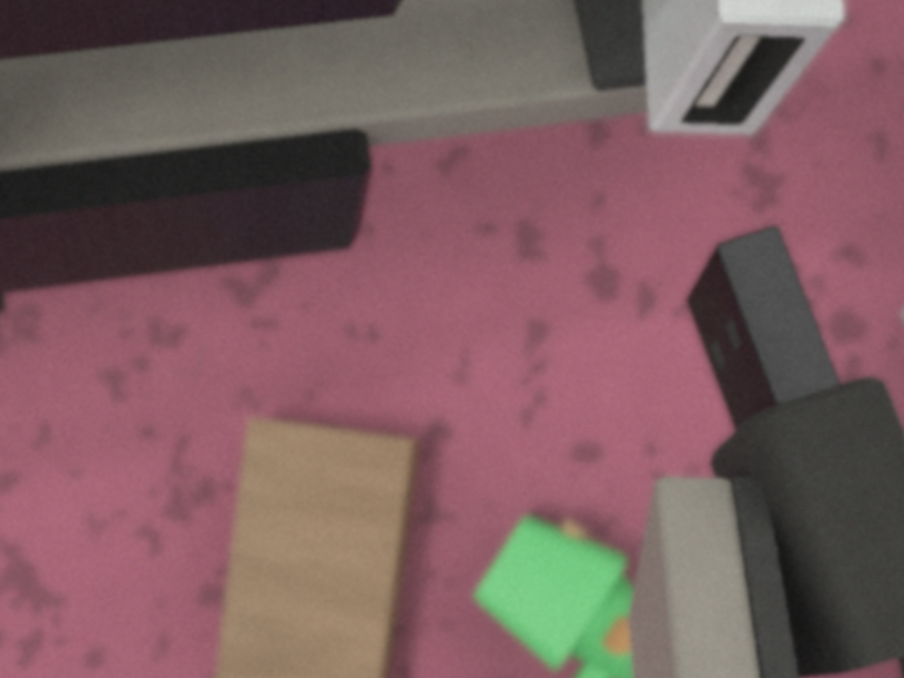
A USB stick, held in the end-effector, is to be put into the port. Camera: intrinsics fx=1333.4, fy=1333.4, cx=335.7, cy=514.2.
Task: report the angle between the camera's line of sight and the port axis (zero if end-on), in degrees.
62

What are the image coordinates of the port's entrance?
(739, 82)

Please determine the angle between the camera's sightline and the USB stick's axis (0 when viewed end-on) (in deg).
76

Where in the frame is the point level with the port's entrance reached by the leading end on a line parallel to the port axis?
(717, 88)

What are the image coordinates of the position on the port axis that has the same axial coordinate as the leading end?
(750, 258)

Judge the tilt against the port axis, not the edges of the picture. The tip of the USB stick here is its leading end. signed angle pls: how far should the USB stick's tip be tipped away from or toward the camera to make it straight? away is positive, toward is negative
+7°

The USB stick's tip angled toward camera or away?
toward

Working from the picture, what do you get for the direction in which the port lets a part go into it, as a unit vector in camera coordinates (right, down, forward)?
[0.00, -0.98, 0.20]

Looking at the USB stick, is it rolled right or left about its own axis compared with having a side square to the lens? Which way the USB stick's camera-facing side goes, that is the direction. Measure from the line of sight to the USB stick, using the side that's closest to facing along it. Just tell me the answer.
right

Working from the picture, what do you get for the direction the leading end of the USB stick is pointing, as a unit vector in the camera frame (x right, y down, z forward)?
[-0.30, -0.94, 0.17]

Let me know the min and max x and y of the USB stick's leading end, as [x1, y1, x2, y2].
[683, 221, 778, 298]

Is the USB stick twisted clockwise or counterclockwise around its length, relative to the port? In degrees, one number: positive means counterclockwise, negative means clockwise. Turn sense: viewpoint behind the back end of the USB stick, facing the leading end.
9

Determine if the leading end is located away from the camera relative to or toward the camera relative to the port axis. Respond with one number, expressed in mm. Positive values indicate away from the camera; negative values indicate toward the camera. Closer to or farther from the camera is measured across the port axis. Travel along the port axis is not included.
0.3

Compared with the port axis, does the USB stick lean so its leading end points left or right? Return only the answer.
left

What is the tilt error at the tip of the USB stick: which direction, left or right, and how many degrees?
Left, 16°

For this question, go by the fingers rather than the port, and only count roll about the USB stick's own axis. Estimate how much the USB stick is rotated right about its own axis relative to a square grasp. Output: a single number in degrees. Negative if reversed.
0

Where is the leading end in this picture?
(728, 262)
